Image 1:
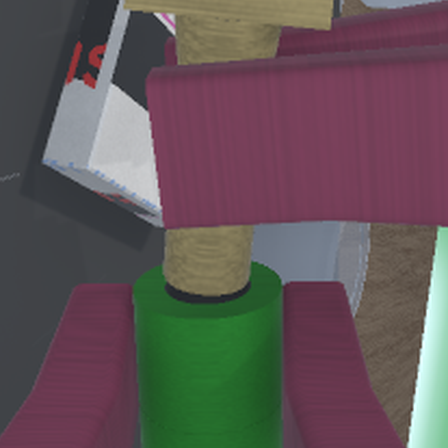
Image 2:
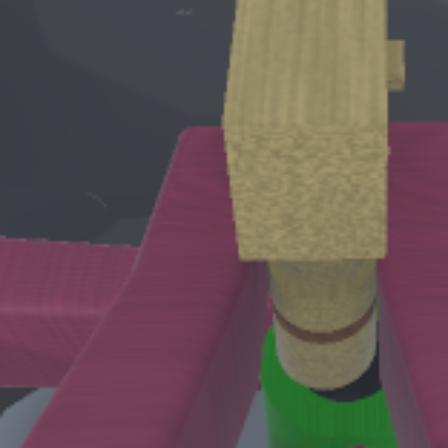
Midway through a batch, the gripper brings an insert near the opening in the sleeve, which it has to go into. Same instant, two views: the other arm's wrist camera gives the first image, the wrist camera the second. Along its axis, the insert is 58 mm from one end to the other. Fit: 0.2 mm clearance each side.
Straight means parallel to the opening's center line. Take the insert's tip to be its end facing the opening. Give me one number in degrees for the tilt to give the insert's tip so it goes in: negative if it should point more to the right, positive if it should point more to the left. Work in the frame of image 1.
-6.1°
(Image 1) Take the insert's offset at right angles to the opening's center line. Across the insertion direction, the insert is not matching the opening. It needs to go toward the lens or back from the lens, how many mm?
Back from the lens, 2.5 mm.
